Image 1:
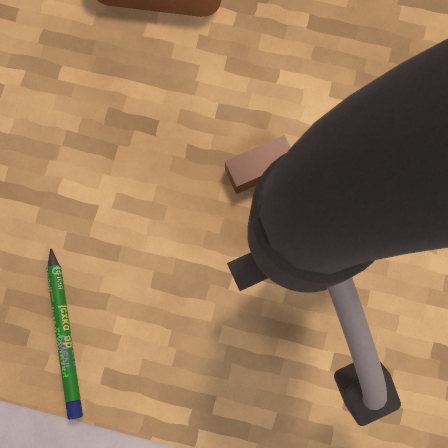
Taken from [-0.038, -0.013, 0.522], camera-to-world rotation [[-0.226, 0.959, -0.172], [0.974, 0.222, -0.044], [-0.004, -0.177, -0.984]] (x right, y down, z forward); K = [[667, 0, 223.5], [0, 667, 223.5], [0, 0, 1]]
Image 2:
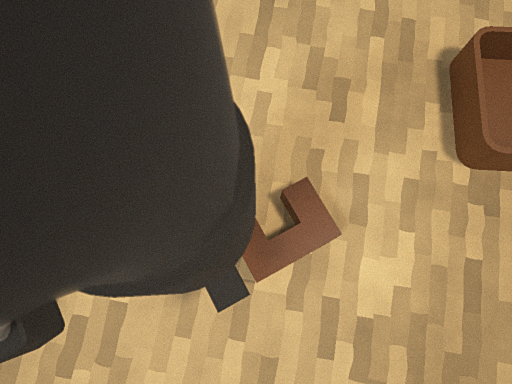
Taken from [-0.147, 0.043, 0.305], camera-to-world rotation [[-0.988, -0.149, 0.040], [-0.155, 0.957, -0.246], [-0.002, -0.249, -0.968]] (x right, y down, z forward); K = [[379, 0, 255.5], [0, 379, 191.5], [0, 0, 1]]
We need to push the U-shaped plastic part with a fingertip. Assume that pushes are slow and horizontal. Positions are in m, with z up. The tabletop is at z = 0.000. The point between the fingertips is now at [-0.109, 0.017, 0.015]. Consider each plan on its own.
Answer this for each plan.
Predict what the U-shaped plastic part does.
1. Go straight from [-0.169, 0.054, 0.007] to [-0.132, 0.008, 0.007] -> It slides, and turns clockwise by about 40° (seen from above).
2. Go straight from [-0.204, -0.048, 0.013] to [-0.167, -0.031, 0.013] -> It slides, and turns counterclockwise by about 15° (seen from above).
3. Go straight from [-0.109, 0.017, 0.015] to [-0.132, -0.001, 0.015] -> It slides, and turns clockwise by about 10° (seen from above).
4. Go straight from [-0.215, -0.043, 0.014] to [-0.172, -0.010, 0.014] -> It slides along with almost no turn.
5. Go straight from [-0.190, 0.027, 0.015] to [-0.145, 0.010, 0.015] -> It slides, and turns clockwise by about 30° (seen from above).
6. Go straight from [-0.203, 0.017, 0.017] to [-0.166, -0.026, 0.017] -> It slides, and turns counterclockwise by about 45° (seen from above).
